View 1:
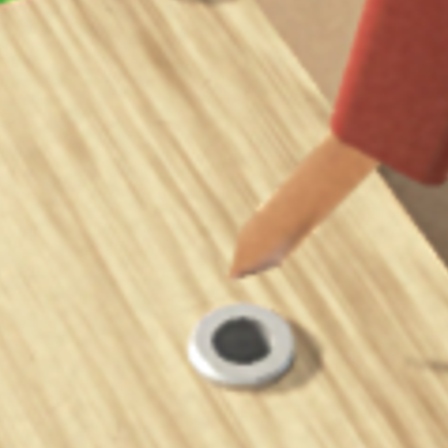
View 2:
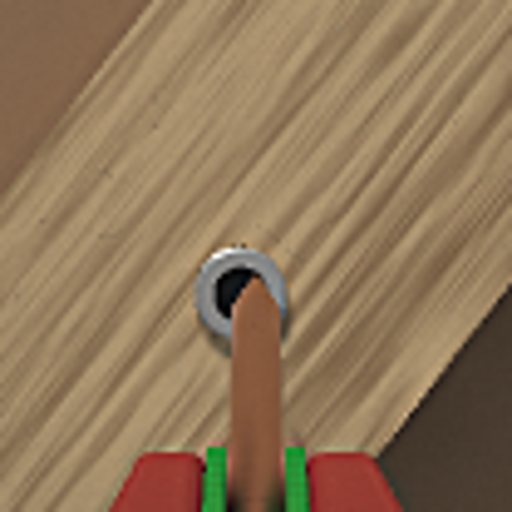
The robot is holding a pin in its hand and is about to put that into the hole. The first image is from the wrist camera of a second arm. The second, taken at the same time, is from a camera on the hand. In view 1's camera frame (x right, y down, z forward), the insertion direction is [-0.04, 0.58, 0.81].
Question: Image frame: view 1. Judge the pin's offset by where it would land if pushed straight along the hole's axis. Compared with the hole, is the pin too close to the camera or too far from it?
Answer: Too far
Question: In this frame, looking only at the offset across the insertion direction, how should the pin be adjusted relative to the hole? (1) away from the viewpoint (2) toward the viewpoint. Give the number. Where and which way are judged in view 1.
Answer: 2
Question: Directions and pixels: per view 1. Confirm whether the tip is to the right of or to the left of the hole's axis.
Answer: Left
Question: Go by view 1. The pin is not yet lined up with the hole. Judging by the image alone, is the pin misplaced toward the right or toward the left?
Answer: Toward the left
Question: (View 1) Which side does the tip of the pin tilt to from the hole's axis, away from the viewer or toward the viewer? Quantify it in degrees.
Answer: Away, 16 deg
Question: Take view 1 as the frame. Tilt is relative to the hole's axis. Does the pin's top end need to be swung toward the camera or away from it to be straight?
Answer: The top end needs to be swung away from the camera.
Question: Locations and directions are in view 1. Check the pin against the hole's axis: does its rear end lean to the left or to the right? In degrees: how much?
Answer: Right, 22 deg
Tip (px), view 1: (231, 277)
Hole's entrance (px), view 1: (242, 340)
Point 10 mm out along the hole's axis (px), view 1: (243, 272)
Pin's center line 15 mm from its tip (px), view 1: (294, 211)
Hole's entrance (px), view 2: (241, 294)
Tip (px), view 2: (256, 279)
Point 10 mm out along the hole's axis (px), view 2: (248, 296)
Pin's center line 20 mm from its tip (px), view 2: (256, 374)
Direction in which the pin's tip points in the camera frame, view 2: [0.00, -0.52, 0.85]
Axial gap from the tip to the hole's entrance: 7.4 mm
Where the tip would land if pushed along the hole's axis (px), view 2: (250, 278)
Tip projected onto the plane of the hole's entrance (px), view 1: (231, 327)
